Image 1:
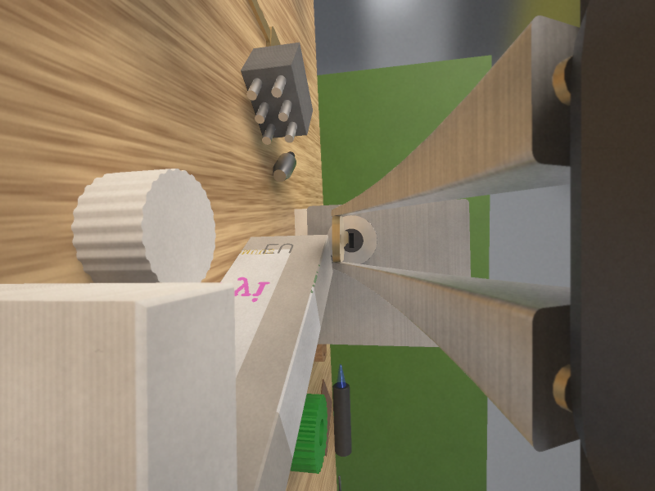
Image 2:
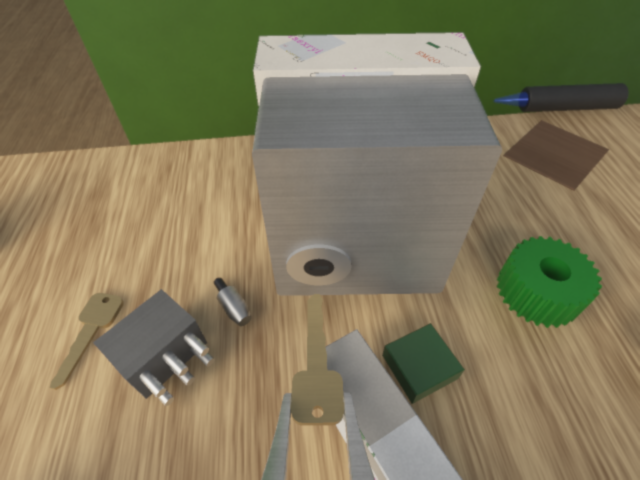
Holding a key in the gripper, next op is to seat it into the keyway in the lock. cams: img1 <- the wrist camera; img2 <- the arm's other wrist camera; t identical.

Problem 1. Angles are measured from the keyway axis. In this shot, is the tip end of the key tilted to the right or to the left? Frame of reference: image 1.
It's tilted to the left.
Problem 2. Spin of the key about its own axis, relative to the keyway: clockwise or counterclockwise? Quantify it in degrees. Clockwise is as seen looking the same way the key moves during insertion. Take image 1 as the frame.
Clockwise, 1 degree
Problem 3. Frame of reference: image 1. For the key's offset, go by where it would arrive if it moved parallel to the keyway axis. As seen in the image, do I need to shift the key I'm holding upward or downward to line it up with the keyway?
downward
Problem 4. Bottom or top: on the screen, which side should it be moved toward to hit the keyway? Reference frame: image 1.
bottom
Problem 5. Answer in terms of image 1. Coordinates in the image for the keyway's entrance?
x=351, y=240
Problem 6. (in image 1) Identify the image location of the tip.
x=346, y=239
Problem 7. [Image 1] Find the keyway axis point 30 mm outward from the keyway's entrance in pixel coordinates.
x=344, y=240
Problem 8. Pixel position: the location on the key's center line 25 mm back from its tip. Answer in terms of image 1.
x=342, y=239
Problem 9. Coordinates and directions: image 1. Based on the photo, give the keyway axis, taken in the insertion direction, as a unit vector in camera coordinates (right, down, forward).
[0.18, -0.02, 0.98]
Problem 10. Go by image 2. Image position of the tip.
x=316, y=295
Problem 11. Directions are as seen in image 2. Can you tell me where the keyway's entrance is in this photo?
x=318, y=267
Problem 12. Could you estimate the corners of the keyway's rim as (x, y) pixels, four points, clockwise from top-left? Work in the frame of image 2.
x=309, y=266, x=328, y=266, x=328, y=269, x=309, y=269
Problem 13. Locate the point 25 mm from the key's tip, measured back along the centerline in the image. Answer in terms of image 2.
x=317, y=349
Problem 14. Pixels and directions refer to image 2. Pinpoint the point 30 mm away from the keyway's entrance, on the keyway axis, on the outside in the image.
x=319, y=329
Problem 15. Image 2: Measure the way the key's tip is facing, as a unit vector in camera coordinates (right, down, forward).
[-0.01, -0.75, 0.66]
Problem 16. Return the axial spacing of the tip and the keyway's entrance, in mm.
13.4 mm
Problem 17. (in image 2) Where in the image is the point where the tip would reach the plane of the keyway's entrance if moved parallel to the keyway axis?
x=316, y=269
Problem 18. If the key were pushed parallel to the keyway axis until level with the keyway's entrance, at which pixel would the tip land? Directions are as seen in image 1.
x=349, y=238
